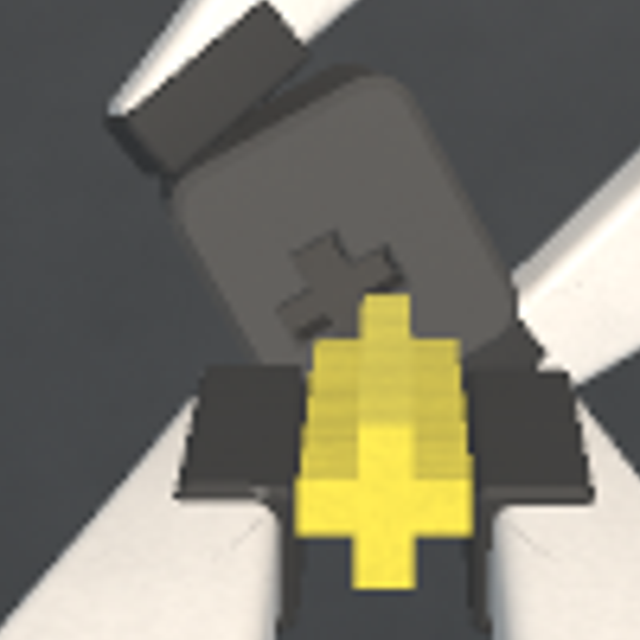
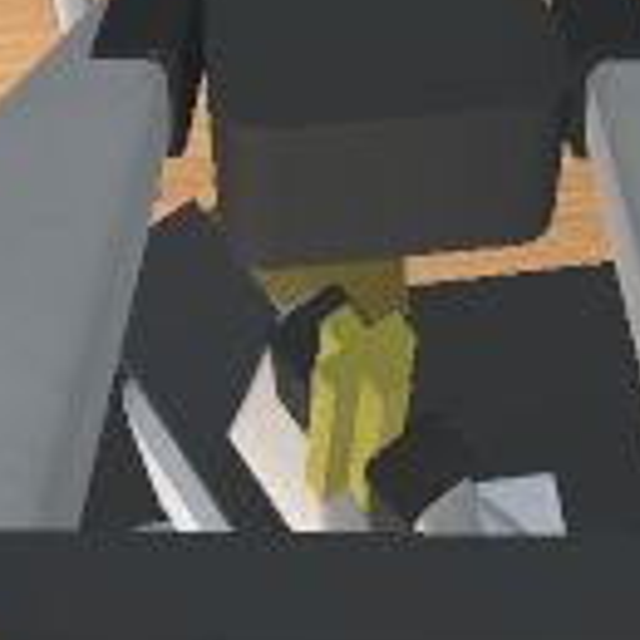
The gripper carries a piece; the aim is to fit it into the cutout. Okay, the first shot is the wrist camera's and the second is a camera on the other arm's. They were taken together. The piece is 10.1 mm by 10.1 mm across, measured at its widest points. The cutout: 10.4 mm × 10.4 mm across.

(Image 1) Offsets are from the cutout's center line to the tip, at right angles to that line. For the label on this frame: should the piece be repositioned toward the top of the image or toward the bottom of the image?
Bottom

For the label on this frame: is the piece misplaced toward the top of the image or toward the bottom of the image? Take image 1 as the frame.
Top

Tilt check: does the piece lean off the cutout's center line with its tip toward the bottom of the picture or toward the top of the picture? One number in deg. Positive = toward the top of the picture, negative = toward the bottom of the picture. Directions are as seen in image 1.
+5.5

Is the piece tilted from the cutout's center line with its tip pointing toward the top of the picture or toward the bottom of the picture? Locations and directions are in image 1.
Up

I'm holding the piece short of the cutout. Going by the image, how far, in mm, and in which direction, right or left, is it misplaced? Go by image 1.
1.2 mm, left

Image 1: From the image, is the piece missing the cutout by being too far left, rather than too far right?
Yes

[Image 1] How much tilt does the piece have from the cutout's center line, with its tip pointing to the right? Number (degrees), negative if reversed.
+9.9

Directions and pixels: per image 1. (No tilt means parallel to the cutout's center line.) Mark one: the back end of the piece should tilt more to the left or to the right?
right

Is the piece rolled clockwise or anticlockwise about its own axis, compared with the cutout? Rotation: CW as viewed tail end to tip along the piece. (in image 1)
Clockwise
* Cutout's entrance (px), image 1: [343, 297]
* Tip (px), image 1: [386, 360]
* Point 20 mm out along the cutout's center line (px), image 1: [382, 348]
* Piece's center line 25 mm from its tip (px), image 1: [385, 496]
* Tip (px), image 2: [365, 351]
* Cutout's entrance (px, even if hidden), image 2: [397, 137]
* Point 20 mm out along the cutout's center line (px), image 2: [387, 291]
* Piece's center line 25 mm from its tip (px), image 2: [351, 459]
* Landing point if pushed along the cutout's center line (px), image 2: [377, 134]
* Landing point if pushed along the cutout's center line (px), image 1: [329, 284]

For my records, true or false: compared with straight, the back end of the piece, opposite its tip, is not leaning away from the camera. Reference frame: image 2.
False
